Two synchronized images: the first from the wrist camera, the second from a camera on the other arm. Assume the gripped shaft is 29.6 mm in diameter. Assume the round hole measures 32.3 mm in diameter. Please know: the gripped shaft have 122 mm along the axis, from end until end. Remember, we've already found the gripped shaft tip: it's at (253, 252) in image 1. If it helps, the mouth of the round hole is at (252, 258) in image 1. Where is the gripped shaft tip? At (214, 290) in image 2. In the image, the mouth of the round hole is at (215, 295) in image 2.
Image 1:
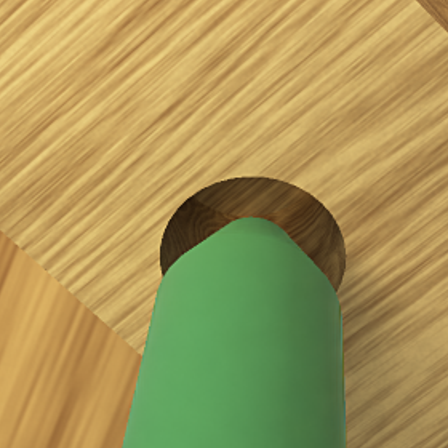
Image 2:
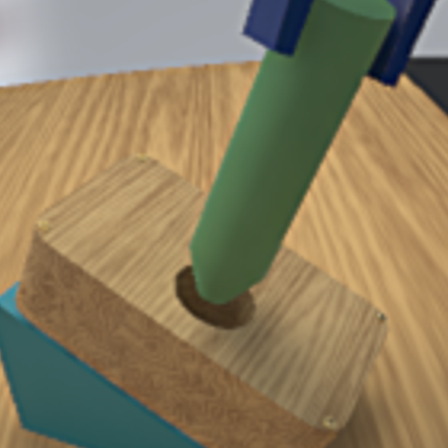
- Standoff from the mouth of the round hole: 1 mm
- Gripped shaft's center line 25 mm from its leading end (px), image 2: (236, 241)
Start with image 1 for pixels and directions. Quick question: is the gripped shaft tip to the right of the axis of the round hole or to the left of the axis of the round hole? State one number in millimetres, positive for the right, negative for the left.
0
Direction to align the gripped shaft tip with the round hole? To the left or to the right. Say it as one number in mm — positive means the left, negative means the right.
0
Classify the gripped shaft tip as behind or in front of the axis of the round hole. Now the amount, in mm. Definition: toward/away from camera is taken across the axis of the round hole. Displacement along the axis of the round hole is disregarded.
2 mm in front
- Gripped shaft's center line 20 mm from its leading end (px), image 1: (246, 327)
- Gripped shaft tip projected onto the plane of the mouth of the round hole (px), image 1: (253, 249)
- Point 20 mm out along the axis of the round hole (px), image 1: (255, 336)
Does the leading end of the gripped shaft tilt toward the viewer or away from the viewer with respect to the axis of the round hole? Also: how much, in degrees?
1 deg away
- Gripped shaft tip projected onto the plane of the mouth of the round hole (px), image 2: (214, 291)
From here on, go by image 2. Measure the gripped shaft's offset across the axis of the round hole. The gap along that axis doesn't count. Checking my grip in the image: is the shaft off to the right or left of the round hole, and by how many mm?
Left, 1 mm
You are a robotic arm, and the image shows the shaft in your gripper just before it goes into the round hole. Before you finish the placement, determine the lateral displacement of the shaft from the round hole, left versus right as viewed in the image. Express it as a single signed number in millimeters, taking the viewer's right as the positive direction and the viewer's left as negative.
-1 mm
